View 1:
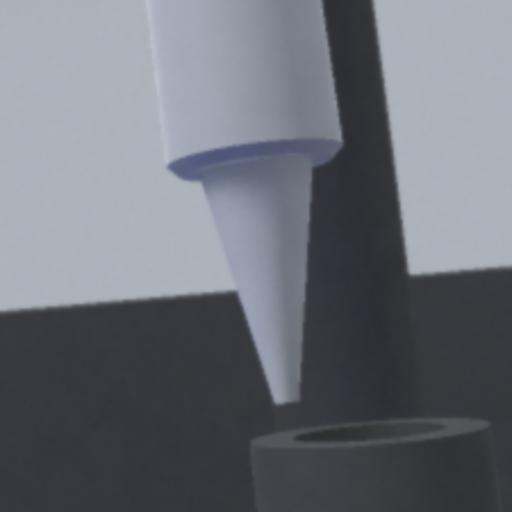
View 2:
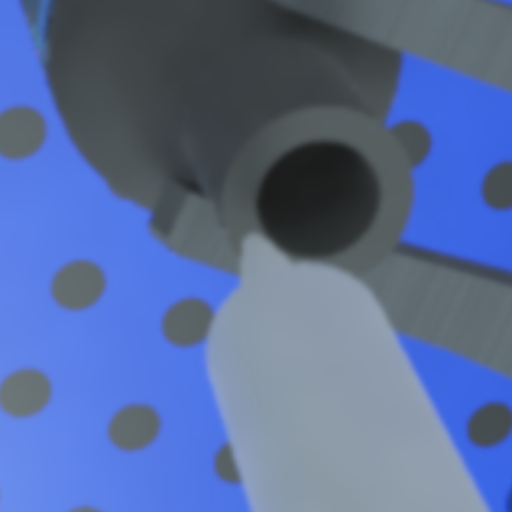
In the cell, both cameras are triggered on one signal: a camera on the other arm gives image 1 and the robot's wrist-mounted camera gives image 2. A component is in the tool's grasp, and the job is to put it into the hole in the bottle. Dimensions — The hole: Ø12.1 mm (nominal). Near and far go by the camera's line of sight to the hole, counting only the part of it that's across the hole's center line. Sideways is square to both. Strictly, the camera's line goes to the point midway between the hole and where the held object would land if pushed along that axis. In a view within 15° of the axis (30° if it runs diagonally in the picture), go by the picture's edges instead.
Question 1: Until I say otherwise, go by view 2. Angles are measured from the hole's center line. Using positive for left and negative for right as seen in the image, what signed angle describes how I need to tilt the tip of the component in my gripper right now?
2°
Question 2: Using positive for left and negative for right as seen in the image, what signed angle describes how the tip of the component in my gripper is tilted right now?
-2°
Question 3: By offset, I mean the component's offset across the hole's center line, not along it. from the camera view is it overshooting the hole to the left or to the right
to the left
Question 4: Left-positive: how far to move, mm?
-7.3 mm
